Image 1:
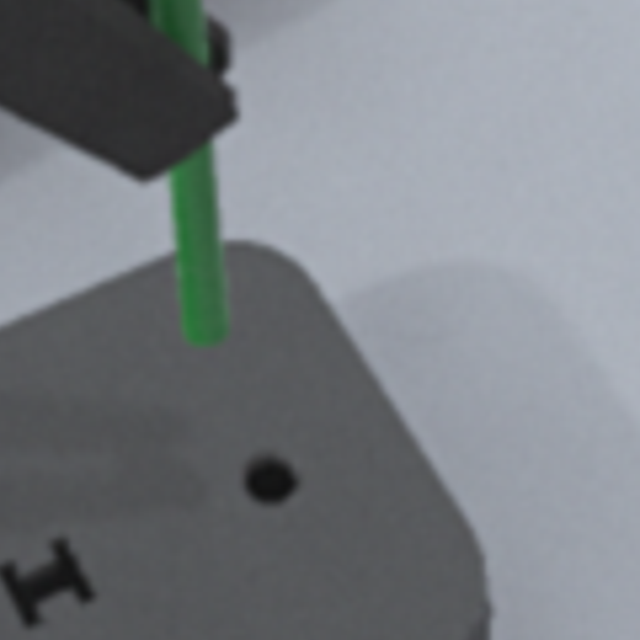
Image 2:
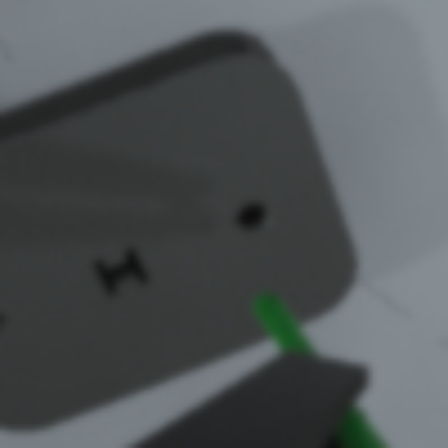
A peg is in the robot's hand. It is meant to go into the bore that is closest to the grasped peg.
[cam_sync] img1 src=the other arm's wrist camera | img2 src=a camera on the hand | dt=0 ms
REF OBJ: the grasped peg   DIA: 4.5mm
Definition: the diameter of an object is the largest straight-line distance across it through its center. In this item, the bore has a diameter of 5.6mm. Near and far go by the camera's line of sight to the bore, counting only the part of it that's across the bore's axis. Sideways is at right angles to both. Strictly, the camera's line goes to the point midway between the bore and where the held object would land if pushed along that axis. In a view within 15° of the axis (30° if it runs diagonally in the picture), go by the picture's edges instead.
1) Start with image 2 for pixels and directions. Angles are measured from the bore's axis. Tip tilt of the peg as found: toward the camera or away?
As found, the tip is tilted 7° away from the camera.
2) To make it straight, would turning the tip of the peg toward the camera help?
Yes
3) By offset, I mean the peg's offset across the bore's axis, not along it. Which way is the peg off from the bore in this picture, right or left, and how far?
Left, 4.9 mm
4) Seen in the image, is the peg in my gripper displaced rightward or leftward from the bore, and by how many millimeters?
Leftward, 4.9 mm
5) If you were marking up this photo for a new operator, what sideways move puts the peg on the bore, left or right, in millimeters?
Right, 4.9 mm
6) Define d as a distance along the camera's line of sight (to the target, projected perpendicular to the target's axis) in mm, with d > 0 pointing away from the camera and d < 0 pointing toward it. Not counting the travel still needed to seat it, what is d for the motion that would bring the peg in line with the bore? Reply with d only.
2.2
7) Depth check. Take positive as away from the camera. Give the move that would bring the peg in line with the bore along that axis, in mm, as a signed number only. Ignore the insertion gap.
+2.2
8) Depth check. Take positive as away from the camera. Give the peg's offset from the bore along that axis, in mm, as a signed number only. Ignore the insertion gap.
-2.2
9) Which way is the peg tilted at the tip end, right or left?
Left
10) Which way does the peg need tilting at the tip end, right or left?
Right
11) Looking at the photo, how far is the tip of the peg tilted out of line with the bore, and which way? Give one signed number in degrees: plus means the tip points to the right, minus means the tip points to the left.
-3°
